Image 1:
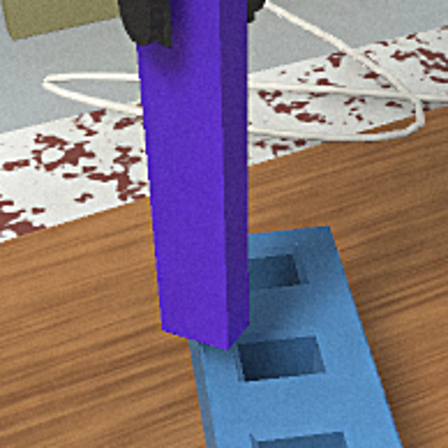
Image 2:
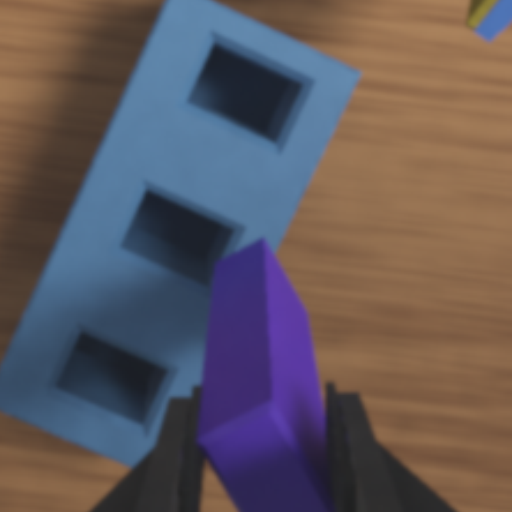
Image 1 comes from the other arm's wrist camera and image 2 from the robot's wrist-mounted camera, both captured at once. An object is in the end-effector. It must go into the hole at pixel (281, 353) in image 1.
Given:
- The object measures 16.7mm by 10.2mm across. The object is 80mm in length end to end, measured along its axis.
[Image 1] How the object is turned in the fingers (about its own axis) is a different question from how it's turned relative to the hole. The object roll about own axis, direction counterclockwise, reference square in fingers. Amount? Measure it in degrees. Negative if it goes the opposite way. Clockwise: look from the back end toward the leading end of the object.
27
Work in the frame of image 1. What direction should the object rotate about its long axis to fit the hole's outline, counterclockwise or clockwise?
counterclockwise
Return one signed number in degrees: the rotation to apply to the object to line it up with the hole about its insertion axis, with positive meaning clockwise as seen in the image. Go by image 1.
-36
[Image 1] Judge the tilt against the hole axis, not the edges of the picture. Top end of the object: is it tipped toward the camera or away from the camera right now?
away
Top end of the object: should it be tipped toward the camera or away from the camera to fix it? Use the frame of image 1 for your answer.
toward
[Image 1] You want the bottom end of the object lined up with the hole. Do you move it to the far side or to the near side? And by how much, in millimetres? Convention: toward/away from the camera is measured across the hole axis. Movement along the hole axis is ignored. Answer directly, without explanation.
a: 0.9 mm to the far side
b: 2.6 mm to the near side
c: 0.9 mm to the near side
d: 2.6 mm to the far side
d
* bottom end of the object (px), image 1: x=205, y=331
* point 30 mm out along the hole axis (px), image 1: x=284, y=245
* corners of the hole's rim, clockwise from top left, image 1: x=236, y=339, x=315, y=330, x=326, y=367, x=244, y=377
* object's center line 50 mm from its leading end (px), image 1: x=195, y=105
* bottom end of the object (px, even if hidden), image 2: x=261, y=286
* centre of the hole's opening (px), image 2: x=177, y=239
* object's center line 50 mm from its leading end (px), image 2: x=265, y=385
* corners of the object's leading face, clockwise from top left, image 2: x=222, y=263, x=261, y=241, x=300, y=308, x=260, y=329
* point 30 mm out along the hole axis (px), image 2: x=174, y=268
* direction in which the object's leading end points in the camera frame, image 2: [0.02, -0.22, 0.98]
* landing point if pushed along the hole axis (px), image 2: x=258, y=276
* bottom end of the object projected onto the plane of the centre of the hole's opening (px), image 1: x=207, y=362
